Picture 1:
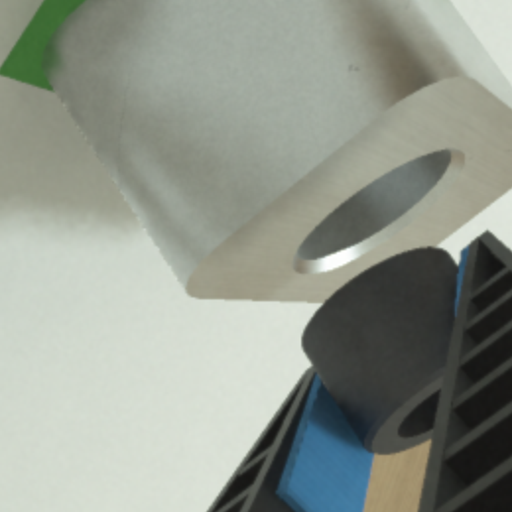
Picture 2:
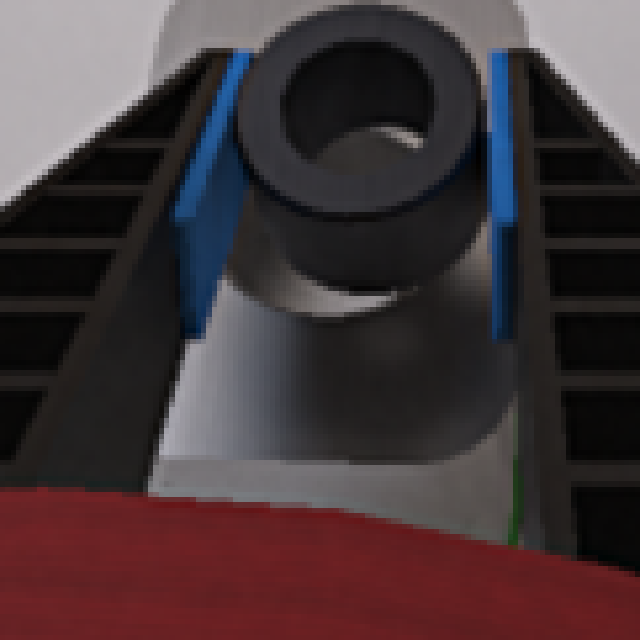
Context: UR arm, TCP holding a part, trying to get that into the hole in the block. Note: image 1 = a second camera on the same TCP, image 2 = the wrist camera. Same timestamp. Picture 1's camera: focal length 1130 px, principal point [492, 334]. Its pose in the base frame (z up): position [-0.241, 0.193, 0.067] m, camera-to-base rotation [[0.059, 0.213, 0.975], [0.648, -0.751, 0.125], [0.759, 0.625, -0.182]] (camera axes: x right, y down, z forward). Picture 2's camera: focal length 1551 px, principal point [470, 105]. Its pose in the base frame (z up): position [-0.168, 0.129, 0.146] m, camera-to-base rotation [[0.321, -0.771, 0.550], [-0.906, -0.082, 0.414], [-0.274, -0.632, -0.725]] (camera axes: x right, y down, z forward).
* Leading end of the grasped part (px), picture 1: [378, 304]
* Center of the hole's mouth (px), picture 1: [380, 213]
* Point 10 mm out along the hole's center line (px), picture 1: [417, 268]
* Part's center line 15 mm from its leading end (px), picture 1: [434, 388]
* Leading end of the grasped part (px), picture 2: [376, 189]
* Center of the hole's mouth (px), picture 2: [331, 207]
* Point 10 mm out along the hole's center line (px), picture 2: [325, 153]
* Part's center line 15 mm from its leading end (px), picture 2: [360, 119]
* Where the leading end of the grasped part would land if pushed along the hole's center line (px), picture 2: [381, 254]
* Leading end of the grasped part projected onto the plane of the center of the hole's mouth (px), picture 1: [331, 235]
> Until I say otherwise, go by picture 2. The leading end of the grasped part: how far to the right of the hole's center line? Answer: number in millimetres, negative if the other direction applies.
5
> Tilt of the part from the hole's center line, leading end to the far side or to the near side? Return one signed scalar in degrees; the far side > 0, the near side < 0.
9.5
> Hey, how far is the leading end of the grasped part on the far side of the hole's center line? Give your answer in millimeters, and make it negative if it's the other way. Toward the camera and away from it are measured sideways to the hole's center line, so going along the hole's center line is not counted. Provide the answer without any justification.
-7
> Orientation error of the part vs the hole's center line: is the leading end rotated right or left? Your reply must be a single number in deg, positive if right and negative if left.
4.0
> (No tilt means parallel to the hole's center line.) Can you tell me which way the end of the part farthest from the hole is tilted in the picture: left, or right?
Left
